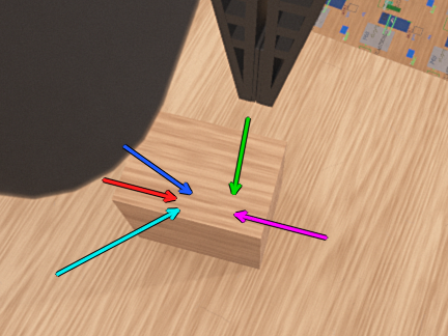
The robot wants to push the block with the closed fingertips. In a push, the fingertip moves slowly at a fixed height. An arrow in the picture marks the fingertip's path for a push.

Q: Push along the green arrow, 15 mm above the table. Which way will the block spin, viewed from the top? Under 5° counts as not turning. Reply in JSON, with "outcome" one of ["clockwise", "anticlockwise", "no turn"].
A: {"outcome": "clockwise"}

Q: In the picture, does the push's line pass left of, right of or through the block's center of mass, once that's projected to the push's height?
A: Right of it

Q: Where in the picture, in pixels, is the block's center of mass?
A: [207, 193]

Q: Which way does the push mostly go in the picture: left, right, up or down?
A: down

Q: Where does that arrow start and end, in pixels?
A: From [248, 118] to [233, 192]
